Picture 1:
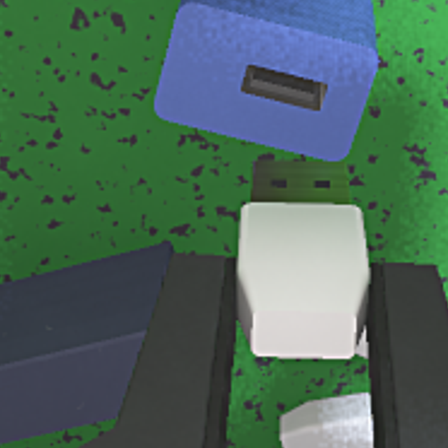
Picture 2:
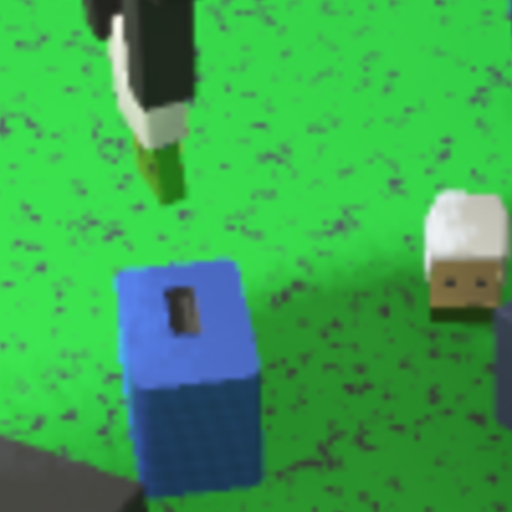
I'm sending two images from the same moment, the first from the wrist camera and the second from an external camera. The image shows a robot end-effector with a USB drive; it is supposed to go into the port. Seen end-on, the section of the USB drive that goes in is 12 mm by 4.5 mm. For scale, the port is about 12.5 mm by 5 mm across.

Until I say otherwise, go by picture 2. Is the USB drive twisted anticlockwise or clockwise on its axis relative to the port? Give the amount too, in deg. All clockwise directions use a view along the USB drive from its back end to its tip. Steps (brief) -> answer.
Across its tip, its midline runs from x=149, y=188 to x=175, y=180
Matched to the port, that would run from x=148, y=186 to x=176, y=181
So it's rolled about 14° anticlockwise
So: anticlockwise, 14°
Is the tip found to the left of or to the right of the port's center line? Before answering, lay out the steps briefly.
Tip at x=162, y=184, port at x=182, y=311
Gap along the axis ≈ 24.5 mm
Pushed straight in, it lands at x=169, y=303
Its miss has a component of 12.6 px to the left
Scale that way ≈ 6.1 px/mm
Offset = 12.6 / 6.1 = 2.1 mm
So: left
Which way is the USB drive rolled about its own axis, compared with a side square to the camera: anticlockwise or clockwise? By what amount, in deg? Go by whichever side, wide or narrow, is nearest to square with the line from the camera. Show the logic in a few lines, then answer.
Across its tip, its midline runs from x=149, y=188 to x=175, y=180
Square to the camera, that would run from x=148, y=186 to x=176, y=182
So it's rolled about 15° anticlockwise
So: anticlockwise, 15°
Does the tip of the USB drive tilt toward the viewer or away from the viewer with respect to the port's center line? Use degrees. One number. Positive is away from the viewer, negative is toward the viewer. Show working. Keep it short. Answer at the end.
If it were straight, the USB drive would be seen about 53° from end-on
It's seen about 54° from end-on
Its back end leans 54 - 53 = 1° away from the viewer, so its tip points toward the viewer
So: -1
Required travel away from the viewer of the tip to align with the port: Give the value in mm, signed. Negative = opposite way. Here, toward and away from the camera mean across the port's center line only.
-2.1
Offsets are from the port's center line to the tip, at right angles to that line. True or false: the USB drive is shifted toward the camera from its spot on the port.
False
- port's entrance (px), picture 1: x=284, y=87
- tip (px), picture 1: x=299, y=175
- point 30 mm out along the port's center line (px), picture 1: x=276, y=208
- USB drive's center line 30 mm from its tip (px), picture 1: x=303, y=332
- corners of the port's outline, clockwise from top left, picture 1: x=247, y=63, x=328, y=83, x=319, y=112, x=239, y=91
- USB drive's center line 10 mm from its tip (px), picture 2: x=155, y=133
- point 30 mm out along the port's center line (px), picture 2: x=174, y=163
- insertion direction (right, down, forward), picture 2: [0.05, 0.85, 0.52]
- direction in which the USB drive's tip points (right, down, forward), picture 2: [0.12, 0.86, 0.50]
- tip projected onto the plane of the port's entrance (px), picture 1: x=302, y=81
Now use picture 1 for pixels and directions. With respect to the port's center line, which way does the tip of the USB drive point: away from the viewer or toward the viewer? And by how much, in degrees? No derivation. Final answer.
away, 3°
